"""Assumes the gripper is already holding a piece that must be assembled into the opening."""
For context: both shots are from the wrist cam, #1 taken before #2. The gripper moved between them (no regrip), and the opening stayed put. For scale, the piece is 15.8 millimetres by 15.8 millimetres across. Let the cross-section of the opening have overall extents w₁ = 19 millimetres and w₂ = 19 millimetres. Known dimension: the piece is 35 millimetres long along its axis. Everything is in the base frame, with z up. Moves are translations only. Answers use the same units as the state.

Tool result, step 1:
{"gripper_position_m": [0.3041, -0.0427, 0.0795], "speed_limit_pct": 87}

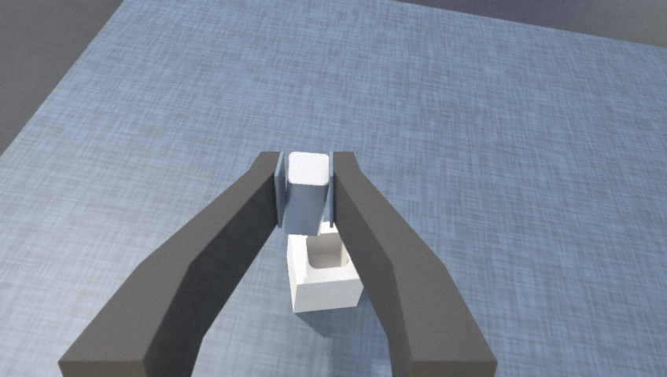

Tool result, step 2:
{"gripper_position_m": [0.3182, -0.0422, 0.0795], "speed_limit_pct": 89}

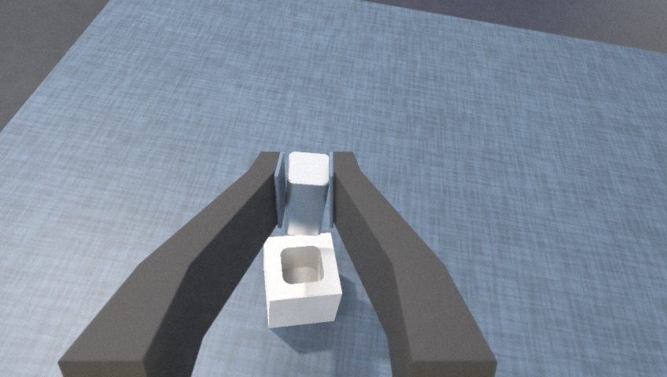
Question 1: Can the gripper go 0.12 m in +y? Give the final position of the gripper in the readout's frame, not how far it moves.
[0.3182, 0.0778, 0.0795]
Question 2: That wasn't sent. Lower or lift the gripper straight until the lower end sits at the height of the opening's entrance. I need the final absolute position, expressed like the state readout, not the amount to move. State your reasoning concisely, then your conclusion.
Now at [0.3182, -0.0422, 0.0795]
Move by [0.0000, 0.0000, -0.0212]
x: 0.3182 + 0.0000 = 0.3182
y: -0.0422 + 0.0000 = -0.0422
z: 0.0795 - 0.0212 = 0.0583
Answer: [0.3182, -0.0422, 0.0583]
